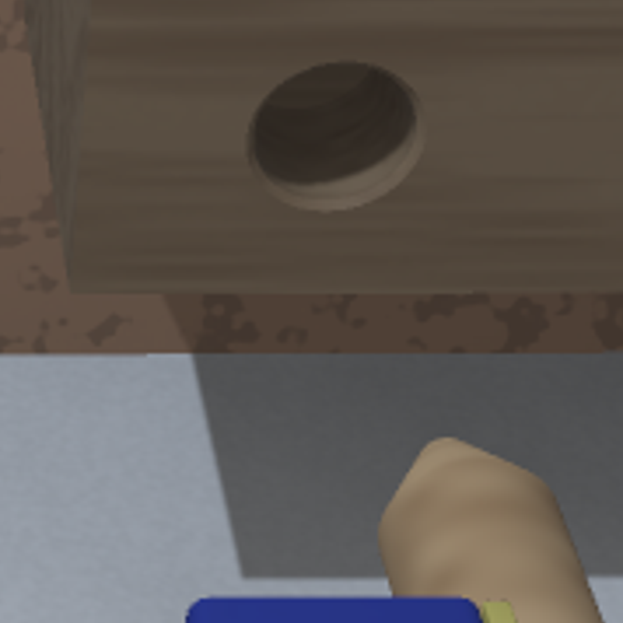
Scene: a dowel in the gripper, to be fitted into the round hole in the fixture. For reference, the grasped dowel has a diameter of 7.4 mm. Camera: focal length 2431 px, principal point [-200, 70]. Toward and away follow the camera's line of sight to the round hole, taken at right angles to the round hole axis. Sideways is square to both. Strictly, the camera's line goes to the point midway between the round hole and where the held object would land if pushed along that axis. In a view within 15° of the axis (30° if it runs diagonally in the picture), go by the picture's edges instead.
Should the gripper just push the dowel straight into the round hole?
Yes. It's lined up and straight, so push it straight in.
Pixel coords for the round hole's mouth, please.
[336, 137]
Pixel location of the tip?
[444, 457]
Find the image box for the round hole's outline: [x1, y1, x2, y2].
[254, 69, 418, 204]
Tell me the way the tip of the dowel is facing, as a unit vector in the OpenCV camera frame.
[0.00, -0.53, 0.85]
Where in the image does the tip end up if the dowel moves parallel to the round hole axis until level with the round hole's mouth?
[332, 133]
